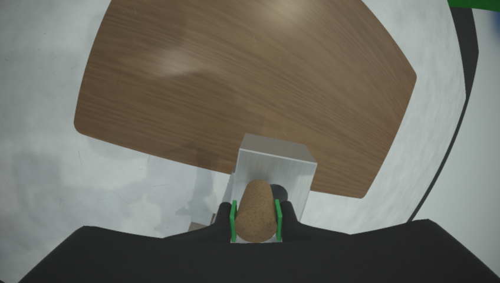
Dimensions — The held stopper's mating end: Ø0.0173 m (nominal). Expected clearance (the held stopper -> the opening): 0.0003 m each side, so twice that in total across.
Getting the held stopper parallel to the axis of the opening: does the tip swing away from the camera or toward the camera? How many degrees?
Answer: 0 deg

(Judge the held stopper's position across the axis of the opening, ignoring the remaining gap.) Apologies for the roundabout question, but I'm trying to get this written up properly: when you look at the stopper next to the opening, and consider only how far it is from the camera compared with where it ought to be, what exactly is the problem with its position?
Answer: It's too close to the camera

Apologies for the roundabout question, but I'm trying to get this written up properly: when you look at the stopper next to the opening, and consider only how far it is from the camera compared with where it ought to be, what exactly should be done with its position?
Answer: Move it farther from the camera

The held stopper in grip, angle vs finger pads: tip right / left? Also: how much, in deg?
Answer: Right, 3 deg

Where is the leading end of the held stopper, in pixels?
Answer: [258, 190]

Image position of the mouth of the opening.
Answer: [273, 197]

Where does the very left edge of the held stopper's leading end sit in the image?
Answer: [245, 190]

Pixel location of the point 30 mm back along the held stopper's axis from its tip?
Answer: [255, 222]

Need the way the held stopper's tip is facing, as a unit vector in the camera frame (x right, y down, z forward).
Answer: [0.07, -0.25, 0.97]

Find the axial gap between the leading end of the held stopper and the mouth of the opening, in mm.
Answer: 5.6 mm

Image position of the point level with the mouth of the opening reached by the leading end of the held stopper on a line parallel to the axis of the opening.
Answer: [258, 186]

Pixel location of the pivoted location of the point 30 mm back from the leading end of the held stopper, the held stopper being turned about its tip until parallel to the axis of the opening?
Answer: [256, 222]
